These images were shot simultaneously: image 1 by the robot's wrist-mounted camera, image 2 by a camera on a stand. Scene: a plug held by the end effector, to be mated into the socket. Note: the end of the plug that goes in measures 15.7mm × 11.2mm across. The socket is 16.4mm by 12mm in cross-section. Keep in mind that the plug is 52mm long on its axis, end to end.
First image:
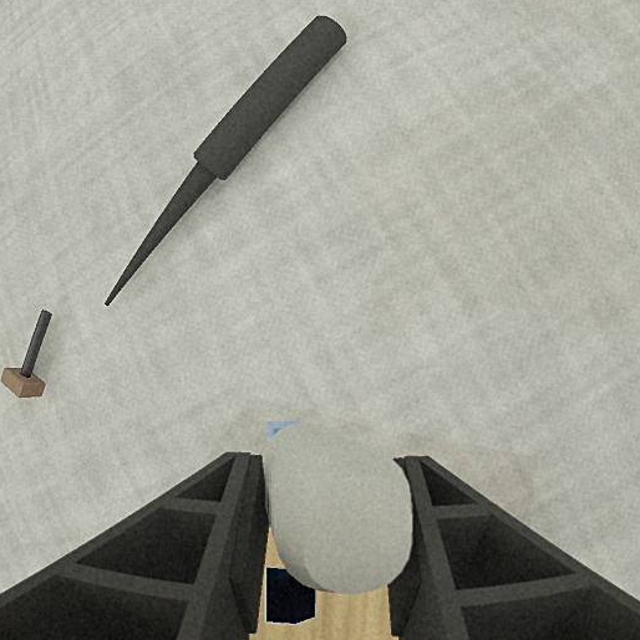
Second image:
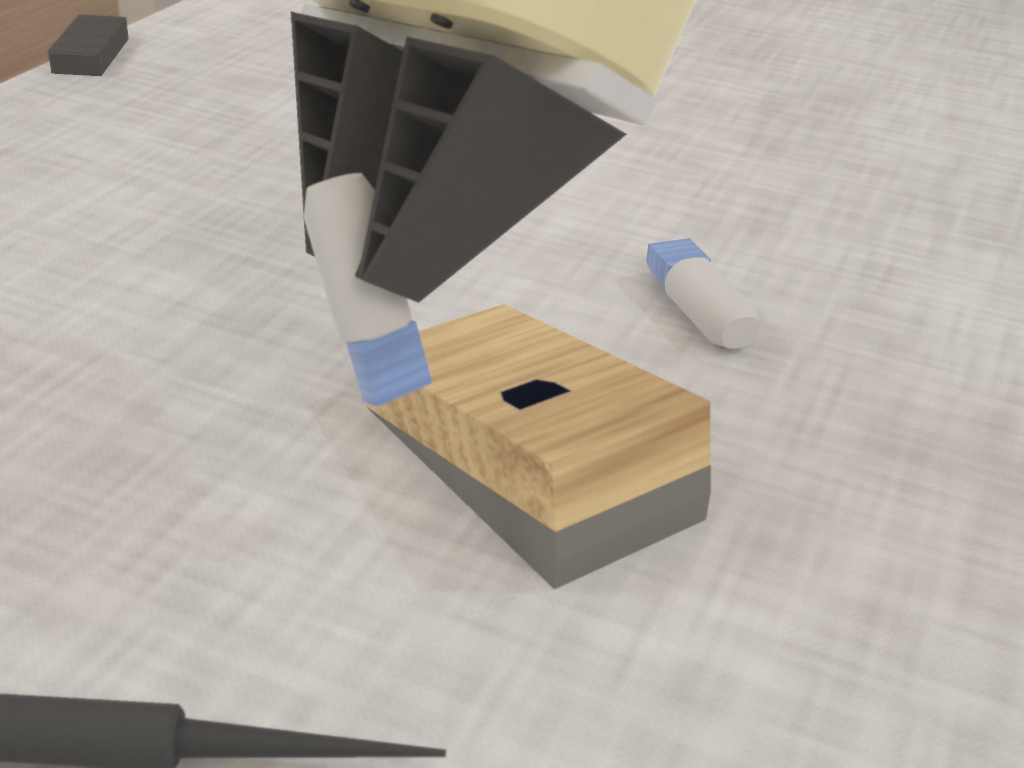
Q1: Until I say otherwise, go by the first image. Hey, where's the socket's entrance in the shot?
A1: [290, 597]
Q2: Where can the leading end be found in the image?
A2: [294, 459]
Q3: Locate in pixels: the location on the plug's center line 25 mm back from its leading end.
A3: [314, 484]
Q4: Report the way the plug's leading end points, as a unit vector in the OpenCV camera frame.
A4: [-0.20, 0.21, 0.96]
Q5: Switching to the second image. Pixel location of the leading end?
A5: [393, 392]
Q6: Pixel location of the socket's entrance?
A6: [532, 393]
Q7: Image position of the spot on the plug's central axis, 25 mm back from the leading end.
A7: [366, 293]
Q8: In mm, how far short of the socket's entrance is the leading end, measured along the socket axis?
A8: 12.9 mm
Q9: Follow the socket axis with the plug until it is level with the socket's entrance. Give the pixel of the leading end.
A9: [398, 439]
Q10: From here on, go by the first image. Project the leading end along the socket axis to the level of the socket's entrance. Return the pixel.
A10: [298, 446]
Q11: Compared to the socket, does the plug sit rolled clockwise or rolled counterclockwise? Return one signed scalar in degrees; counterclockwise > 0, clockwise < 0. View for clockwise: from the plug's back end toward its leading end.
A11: 1
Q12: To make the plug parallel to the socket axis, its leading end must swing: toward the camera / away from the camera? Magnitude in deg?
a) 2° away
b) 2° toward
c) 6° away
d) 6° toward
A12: d
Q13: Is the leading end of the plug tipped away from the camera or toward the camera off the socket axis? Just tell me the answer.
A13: Away
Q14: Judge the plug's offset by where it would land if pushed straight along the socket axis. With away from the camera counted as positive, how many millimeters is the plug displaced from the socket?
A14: -39.3 mm
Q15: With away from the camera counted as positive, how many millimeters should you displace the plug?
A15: 39.3 mm
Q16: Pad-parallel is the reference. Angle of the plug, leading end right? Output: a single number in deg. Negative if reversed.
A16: -11
